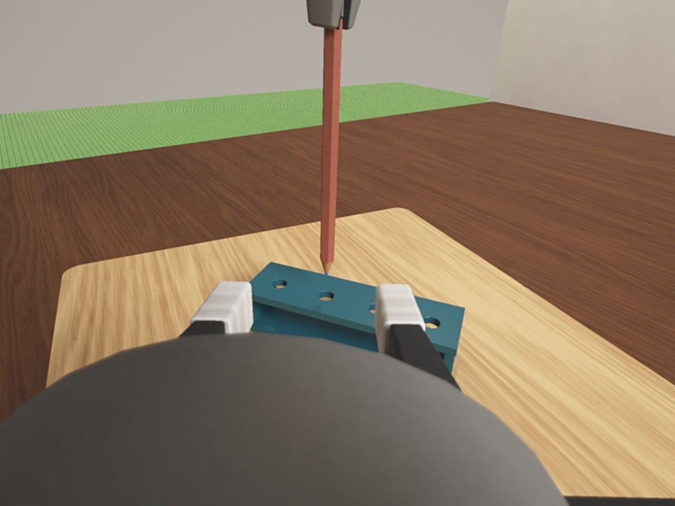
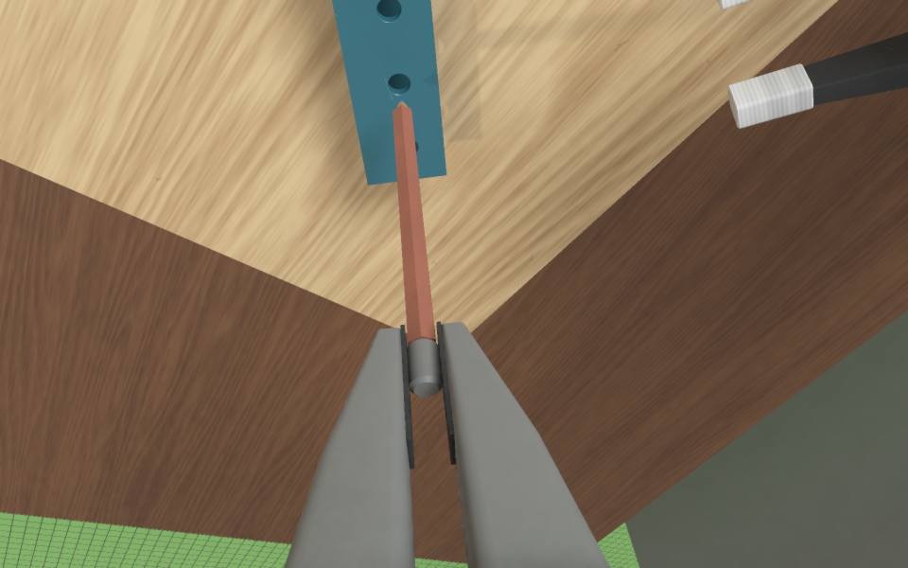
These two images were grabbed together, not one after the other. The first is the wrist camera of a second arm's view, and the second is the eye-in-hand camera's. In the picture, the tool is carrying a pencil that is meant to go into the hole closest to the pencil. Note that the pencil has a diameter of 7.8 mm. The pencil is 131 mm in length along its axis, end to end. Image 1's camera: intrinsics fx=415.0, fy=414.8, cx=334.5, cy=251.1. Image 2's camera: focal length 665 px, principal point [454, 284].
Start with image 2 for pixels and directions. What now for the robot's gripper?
It's lined up and straight, so push it straight in.
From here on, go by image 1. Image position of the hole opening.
[325, 295]
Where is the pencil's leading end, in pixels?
[326, 275]
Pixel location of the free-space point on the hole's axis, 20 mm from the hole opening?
[326, 263]
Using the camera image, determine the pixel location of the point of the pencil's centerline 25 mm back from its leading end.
[327, 232]
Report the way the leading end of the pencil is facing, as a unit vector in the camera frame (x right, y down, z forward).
[-0.03, 0.88, 0.47]
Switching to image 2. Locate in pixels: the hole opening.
[399, 84]
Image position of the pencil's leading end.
[401, 101]
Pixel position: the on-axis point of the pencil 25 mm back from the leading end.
[404, 138]
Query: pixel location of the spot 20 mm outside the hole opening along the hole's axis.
[402, 111]
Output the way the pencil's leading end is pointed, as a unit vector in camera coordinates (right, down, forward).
[-0.10, -0.70, 0.71]
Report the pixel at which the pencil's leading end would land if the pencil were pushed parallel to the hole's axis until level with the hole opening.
[399, 84]
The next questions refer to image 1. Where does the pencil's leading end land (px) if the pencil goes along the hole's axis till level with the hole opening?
[326, 295]
